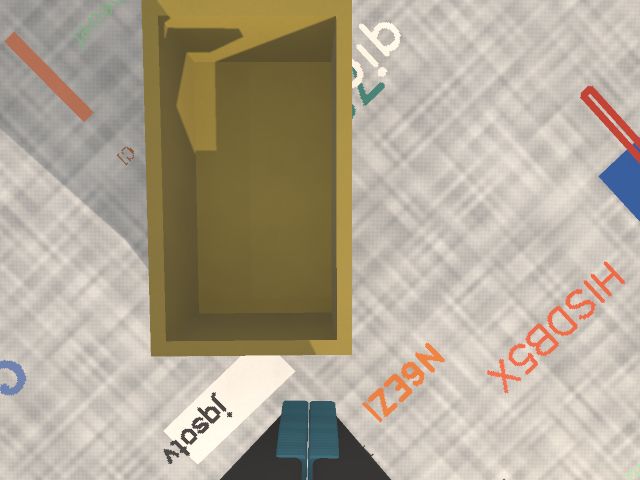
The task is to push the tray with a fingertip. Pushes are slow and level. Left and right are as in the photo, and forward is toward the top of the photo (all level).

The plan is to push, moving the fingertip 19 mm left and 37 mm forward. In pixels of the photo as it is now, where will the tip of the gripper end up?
(247, 300)

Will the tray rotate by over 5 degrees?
Yes.

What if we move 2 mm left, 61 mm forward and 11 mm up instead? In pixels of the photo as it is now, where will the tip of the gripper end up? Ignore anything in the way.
(299, 223)

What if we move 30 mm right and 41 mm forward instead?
(405, 287)
